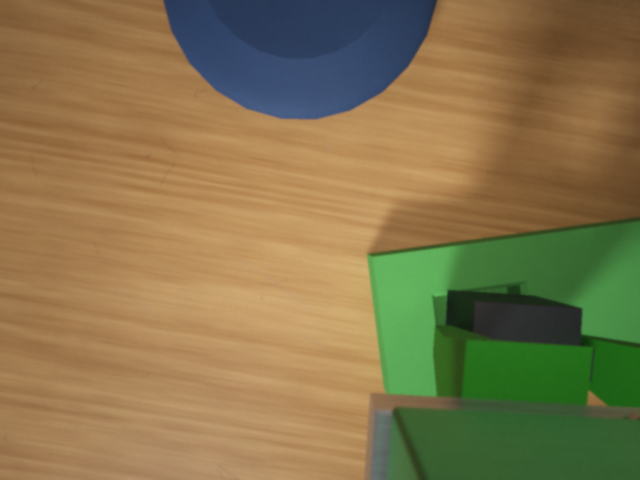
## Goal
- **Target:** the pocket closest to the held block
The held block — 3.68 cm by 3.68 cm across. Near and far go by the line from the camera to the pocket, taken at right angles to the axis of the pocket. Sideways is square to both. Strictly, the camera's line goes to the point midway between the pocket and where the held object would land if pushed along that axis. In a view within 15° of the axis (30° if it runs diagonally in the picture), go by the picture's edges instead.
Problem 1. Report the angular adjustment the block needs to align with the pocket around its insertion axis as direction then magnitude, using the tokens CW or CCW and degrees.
CCW 11
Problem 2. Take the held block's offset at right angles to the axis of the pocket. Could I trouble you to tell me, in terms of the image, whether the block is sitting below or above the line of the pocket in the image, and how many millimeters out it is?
Above, 0.7 mm
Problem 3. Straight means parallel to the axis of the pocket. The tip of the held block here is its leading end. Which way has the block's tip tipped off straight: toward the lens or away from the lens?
Away from the lens, by 4°.
